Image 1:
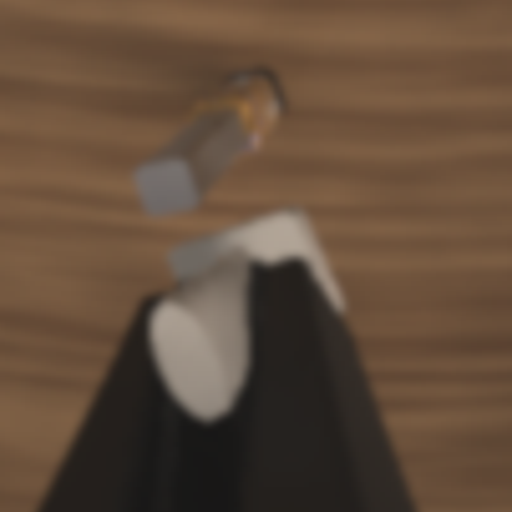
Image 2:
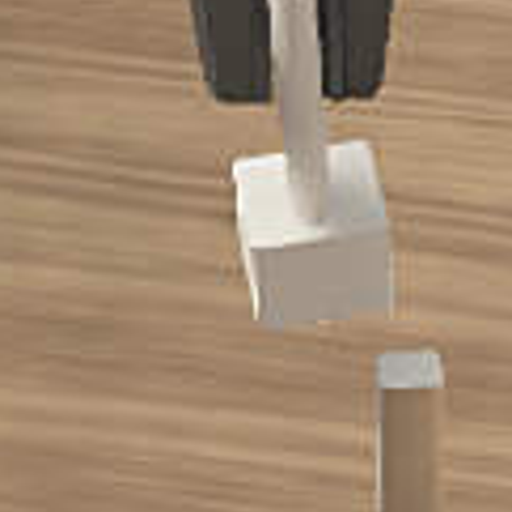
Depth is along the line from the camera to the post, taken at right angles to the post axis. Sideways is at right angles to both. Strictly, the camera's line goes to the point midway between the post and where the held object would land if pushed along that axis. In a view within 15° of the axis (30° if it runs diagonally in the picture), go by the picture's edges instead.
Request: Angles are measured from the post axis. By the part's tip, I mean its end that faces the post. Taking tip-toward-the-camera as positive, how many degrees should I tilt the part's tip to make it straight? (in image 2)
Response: 9.5 degrees

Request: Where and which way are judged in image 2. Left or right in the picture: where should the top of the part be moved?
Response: Right

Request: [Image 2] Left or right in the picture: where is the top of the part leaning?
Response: Left

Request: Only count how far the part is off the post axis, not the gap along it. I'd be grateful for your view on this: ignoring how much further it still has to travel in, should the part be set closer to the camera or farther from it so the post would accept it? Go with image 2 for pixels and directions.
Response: closer

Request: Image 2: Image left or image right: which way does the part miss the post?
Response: Image left

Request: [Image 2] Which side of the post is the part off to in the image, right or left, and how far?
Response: Left, 11.2 mm

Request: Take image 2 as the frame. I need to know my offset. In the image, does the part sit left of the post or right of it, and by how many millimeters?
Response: Left of it, 11.2 mm

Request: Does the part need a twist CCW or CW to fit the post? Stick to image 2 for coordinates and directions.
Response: It needs a 4.8° twist CW.

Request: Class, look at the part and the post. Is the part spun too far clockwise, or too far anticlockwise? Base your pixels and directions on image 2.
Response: anticlockwise
